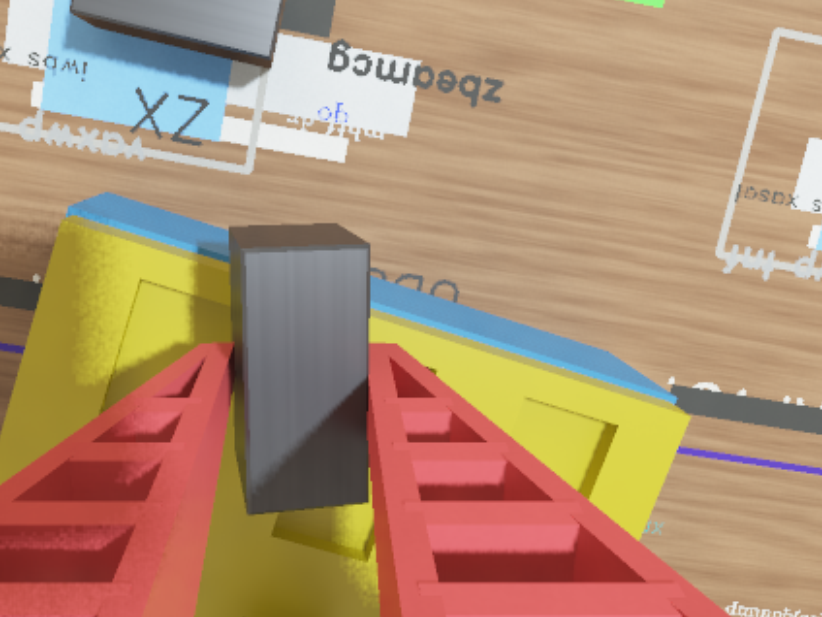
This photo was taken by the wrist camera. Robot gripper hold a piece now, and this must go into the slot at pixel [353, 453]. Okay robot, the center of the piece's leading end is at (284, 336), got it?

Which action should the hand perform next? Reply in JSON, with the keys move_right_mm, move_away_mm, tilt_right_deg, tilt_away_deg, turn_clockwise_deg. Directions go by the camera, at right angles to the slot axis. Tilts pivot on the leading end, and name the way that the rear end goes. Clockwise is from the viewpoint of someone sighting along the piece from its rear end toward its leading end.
{"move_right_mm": 8.3, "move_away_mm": 25.9, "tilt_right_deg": -7, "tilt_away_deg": -2, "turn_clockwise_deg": 19}
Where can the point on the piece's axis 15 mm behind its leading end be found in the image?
(298, 363)
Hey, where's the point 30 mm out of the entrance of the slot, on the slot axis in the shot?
(374, 539)
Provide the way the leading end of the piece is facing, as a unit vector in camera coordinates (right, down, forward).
[-0.19, -0.17, 0.97]
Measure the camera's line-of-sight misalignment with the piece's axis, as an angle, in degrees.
17.3
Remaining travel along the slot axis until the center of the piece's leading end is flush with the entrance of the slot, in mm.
7.8 mm
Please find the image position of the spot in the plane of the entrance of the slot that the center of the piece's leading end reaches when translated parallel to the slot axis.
(283, 325)
